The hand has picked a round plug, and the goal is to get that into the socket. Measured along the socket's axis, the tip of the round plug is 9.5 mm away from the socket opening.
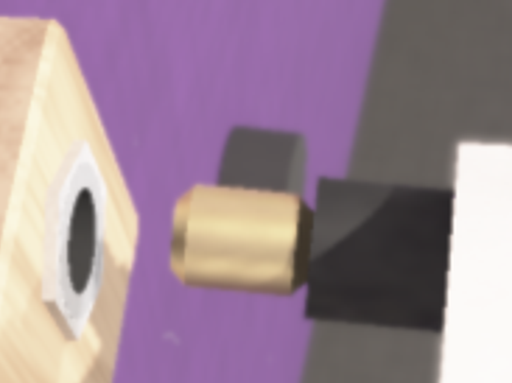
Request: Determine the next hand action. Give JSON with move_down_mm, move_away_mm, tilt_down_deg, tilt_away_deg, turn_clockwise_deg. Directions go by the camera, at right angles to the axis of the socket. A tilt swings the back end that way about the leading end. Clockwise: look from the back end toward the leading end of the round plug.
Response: {"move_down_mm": 1.3, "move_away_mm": -0.7, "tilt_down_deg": -2, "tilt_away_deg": -6, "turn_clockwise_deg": 0}

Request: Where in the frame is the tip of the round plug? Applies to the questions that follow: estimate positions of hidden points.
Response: (175, 234)

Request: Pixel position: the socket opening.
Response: (82, 241)

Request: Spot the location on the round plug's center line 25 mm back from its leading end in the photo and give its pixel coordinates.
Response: (416, 258)

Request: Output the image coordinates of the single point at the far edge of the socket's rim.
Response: (96, 241)

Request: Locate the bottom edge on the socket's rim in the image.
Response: (78, 295)

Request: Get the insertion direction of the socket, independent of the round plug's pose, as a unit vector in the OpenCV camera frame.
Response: [-1.00, -0.06, 0.07]

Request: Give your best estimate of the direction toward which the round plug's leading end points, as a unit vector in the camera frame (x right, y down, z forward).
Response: [-0.99, -0.10, -0.03]

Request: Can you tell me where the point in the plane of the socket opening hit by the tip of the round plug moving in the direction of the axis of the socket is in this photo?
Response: (84, 228)
